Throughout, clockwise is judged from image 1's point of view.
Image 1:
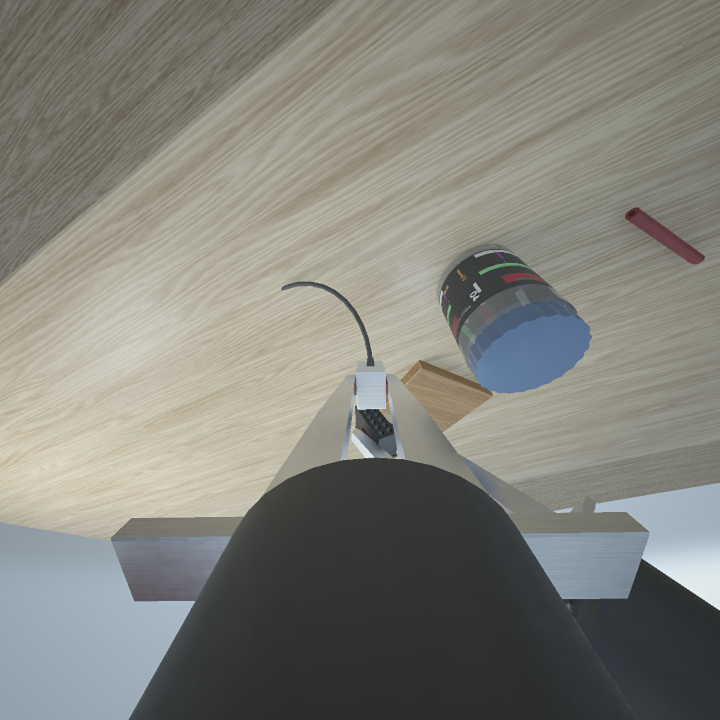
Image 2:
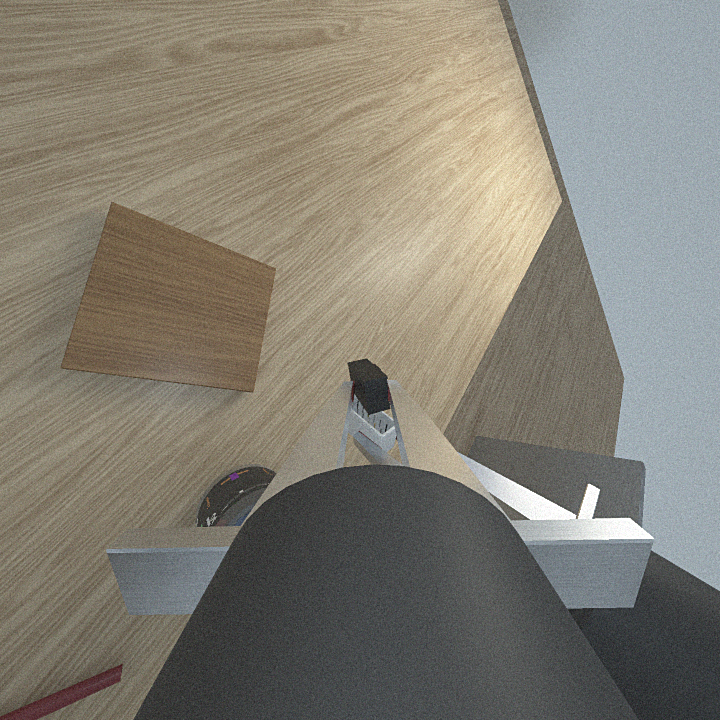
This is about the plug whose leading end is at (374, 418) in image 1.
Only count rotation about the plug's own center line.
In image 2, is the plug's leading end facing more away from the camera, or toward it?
away
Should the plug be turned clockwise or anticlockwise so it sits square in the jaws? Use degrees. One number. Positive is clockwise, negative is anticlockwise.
-18
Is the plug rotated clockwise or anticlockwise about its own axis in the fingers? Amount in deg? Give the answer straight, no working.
18° clockwise
